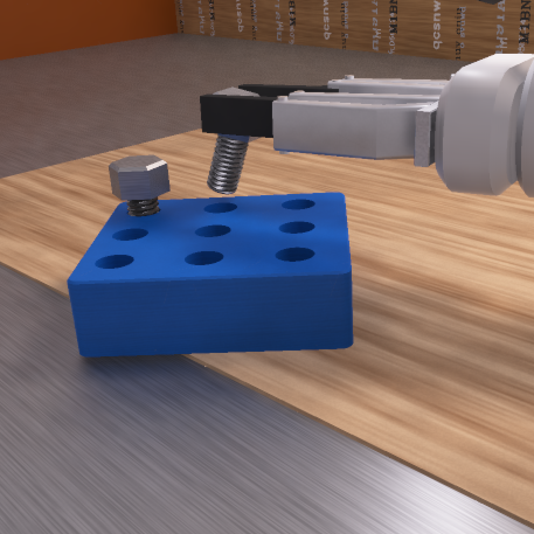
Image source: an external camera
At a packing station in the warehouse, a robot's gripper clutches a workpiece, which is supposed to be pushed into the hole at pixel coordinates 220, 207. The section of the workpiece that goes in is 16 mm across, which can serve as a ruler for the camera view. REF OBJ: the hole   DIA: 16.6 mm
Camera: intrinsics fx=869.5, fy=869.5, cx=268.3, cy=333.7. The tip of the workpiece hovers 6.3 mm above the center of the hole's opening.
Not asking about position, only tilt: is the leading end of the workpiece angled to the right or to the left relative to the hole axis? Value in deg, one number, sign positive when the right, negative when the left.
-17

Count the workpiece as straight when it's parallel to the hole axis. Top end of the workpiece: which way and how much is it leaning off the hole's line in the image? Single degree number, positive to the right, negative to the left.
17°

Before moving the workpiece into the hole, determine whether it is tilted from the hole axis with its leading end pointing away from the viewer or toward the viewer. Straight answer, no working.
Away

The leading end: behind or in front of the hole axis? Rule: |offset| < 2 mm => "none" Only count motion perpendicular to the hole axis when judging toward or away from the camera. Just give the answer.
Behind

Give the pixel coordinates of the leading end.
(221,186)

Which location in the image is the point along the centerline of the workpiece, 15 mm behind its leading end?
(228,160)

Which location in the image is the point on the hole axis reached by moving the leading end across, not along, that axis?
(219,195)

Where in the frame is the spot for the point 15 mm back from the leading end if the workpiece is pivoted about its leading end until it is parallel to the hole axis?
(219,157)

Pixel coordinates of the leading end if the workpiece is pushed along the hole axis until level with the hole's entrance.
(222,199)
